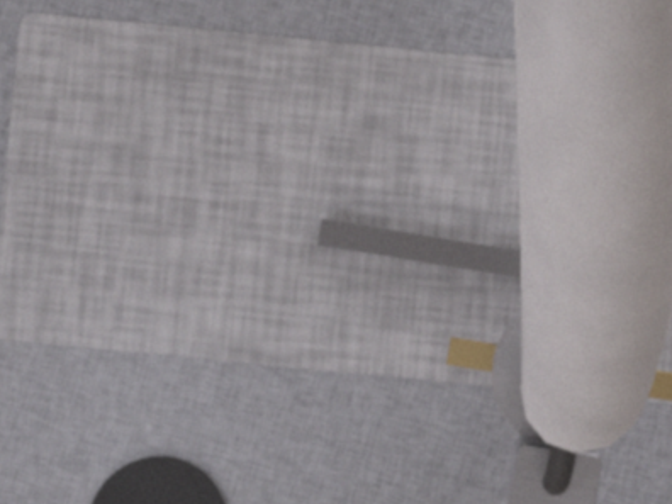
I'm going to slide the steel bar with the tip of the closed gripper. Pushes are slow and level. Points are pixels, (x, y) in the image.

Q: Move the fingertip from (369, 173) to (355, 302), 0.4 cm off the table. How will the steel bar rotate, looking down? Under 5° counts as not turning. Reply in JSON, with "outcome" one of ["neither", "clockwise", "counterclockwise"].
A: {"outcome": "counterclockwise"}
